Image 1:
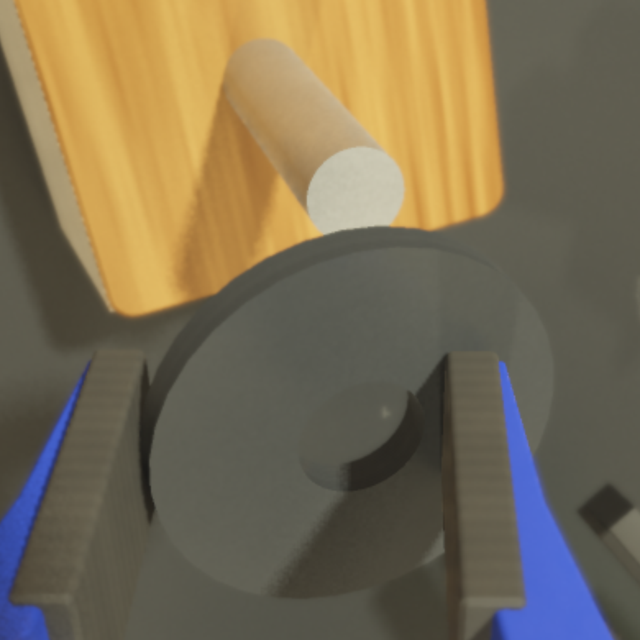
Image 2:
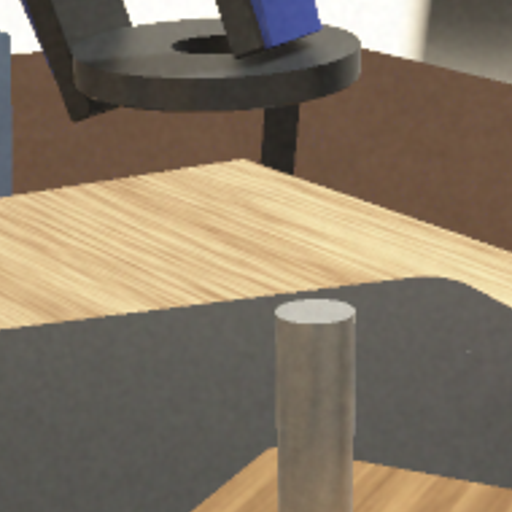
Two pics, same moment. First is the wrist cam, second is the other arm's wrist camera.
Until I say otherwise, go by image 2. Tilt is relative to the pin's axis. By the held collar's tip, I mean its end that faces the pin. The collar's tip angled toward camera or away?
away
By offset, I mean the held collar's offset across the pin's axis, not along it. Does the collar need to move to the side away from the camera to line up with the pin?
No
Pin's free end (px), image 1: (356, 195)
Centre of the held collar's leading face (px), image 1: (346, 411)
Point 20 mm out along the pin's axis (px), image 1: (409, 262)
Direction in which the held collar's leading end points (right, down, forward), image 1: [-0.36, -0.55, 0.75]
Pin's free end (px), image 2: (315, 311)
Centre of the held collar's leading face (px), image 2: (217, 76)
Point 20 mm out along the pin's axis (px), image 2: (314, 186)
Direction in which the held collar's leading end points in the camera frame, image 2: [0.03, 0.86, 0.50]
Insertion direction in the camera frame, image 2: [0.03, 0.90, 0.43]
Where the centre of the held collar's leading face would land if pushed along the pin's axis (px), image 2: (225, 310)
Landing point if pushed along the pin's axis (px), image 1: (261, 261)
